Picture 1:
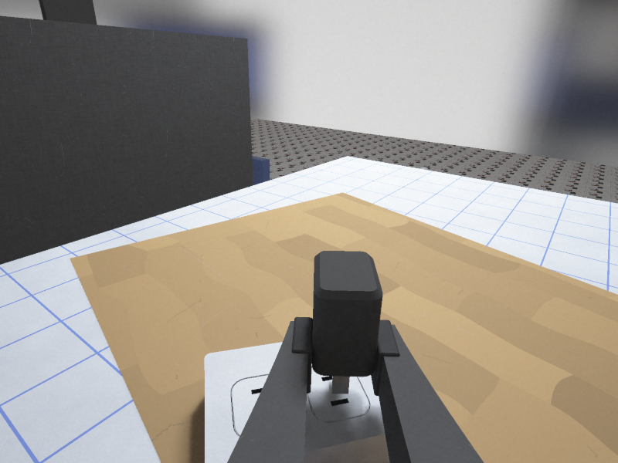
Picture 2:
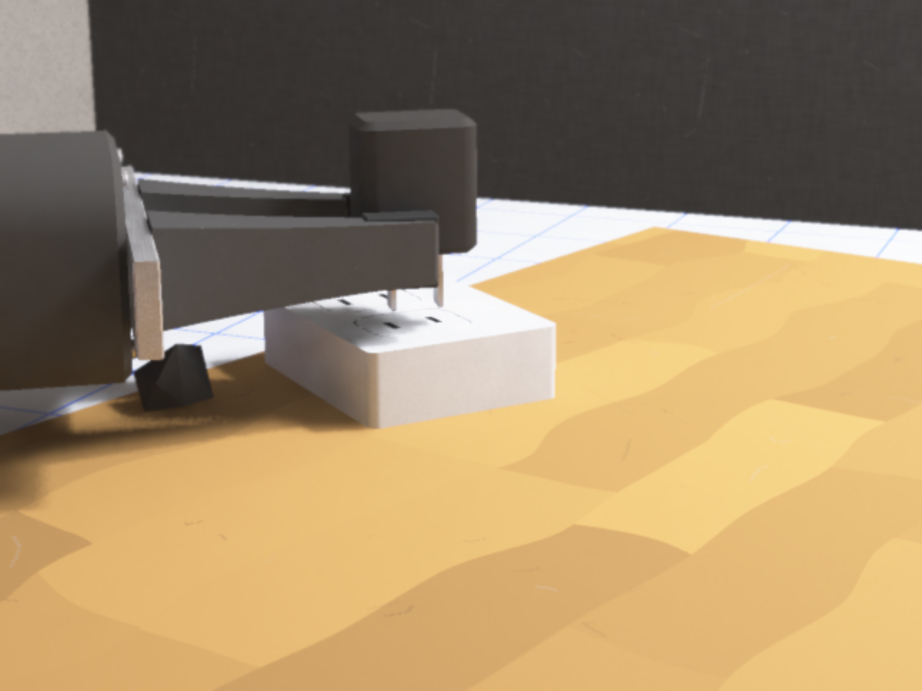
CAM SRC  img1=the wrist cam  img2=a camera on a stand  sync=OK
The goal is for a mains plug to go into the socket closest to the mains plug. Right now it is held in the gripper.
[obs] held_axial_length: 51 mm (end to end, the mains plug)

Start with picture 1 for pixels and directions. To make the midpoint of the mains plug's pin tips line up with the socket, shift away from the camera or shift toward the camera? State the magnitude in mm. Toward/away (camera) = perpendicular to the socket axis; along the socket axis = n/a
Toward, 1 mm
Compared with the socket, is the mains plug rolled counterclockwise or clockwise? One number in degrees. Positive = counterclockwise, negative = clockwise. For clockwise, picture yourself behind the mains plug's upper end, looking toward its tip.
-16
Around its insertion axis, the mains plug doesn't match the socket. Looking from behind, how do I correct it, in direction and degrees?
Counter-clockwise by 16°
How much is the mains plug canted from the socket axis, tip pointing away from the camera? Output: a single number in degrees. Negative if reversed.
1
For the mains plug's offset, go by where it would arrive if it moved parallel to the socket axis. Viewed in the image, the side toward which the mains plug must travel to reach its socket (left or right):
Left
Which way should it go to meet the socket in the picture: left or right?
Left
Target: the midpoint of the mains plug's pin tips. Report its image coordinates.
(339, 380)
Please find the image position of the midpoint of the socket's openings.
(334, 389)
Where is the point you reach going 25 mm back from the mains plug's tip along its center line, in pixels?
(342, 330)
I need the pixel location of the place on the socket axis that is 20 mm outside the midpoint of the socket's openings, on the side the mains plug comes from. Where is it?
(337, 350)
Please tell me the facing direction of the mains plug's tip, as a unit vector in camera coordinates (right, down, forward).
[-0.01, 0.91, 0.41]
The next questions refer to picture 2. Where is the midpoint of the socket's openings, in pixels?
(412, 322)
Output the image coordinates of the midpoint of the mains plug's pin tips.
(415, 307)
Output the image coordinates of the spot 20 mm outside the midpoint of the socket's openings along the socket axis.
(411, 249)
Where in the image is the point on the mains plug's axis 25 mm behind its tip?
(413, 215)
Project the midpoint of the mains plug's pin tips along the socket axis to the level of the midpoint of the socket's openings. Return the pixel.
(415, 323)
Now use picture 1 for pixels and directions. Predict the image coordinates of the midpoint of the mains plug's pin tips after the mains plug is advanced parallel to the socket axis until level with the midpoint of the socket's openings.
(338, 388)
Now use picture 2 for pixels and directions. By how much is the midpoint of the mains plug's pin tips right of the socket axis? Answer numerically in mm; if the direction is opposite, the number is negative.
1
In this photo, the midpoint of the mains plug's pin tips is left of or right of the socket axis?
Right
